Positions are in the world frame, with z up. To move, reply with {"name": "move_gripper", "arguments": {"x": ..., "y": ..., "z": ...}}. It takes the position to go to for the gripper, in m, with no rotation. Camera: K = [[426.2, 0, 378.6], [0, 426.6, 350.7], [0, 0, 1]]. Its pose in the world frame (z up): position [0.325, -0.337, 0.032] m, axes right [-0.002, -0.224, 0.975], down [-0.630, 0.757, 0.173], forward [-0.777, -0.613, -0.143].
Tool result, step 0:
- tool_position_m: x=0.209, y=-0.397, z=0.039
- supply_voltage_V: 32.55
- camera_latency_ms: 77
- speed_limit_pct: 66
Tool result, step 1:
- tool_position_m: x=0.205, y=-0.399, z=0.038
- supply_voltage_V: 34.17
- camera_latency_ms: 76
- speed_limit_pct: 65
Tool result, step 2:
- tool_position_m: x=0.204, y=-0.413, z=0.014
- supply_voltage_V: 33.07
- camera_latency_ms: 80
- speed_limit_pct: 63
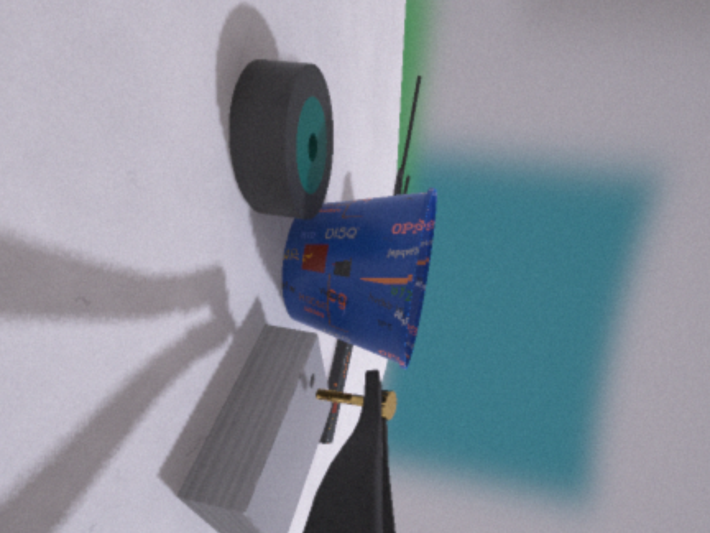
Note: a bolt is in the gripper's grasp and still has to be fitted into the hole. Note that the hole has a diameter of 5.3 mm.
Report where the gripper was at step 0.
x=0.209, y=-0.397, z=0.039
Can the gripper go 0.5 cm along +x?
{"name": "move_gripper", "arguments": {"x": 0.209, "y": -0.413, "z": 0.014}}
